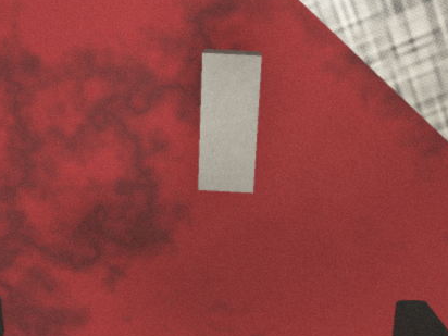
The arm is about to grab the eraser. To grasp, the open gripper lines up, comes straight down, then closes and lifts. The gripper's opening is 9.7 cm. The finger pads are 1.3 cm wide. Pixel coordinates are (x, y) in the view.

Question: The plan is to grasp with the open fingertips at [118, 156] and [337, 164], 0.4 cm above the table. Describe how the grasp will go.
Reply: It's held firmly, and lifts cleanly.
